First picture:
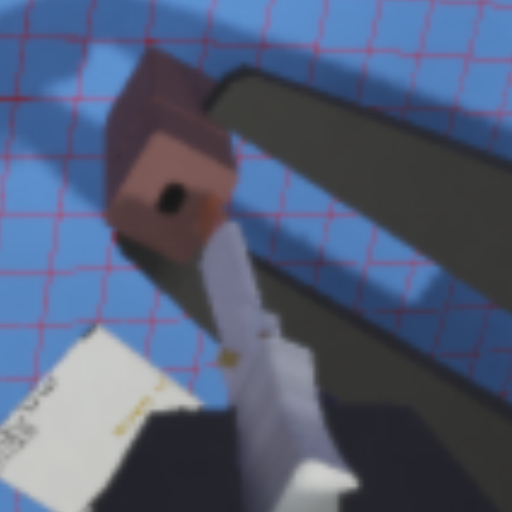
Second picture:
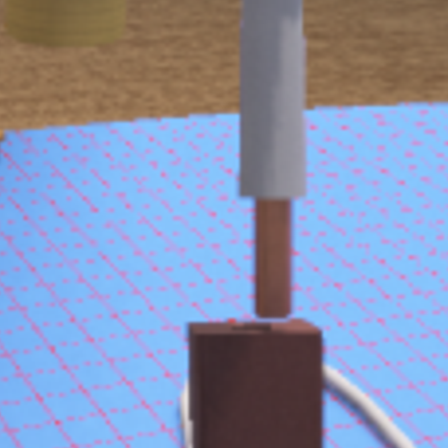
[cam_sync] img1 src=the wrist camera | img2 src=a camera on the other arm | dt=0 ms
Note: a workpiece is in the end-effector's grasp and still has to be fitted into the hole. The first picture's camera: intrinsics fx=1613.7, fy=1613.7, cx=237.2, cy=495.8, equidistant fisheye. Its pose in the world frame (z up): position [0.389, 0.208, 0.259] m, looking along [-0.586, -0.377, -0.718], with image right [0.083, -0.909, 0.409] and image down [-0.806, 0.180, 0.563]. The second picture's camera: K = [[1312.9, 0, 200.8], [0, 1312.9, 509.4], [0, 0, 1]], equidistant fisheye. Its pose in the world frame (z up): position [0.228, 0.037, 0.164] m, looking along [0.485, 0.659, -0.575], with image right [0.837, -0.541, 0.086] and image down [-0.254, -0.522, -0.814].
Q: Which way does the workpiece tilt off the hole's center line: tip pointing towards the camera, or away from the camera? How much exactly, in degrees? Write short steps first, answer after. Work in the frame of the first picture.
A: Tip at (209, 209)
50 mm back along its center line: (264, 407)
If it were straight, that would be at (239, 399)
The difference has a component of 11.1 px away from the camera
At about 9.78 px/mm, that's 11.1 / 9.78 = 1.1 mm
Its rear end leans asin(1.1 / 50) = 1° that way, so its tip points towards the camera
Answer: Towards, 1°
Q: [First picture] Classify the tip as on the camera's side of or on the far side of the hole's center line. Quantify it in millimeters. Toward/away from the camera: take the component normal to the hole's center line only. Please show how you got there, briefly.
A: The first picture: tip at (209, 209), hole at (171, 199)
The second picture: tip at (273, 316), hole at (253, 326)
Let g be the gap along the axis, d the offset away from the first picture's camera, and s the offset to the right in the first picture
s ≈ 4.3 mm
In the first picture it looks 1.7 mm out along the axis: 0.34 g + 0.94 d - 0.03 s = 1.7
In the second picture it looks 1.0 mm out along the axis: 0.99 g - 0.08 d - 0.08 s = 1.0
Solving: g = 1.5 mm, d = 1.4 mm
Answer: Far side, 1.4 mm
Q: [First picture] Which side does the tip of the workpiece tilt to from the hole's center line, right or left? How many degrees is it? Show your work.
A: Tip at (209, 209)
50 mm back along its center line: (264, 407)
If it were straight, that would be at (239, 399)
The difference has a component of 24.0 px right
At about 11.02 px/mm, that's 24.0 / 11.02 = 2.2 mm
Its rear end leans asin(2.2 / 50) = 3° that way, so its tip points left
Answer: Left, 3°
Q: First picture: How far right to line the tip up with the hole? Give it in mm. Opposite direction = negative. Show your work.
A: Tip at (209, 209), hole at (171, 199)
Gap along the axis ≈ 1.5 mm
Pushed straight in, it lands at (208, 205)
Its miss has a component of 36.4 px right
Scale that way ≈ 8.4 px/mm
Offset = 36.4 / 8.4 = 4.3 mm
Answer: -4.3
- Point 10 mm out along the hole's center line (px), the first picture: (174, 228)
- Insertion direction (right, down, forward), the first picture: [-0.07, -0.50, 0.86]
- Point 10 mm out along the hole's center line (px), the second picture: (251, 233)
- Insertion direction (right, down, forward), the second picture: [0.02, 0.97, 0.25]
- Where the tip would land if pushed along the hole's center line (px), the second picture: (273, 330)
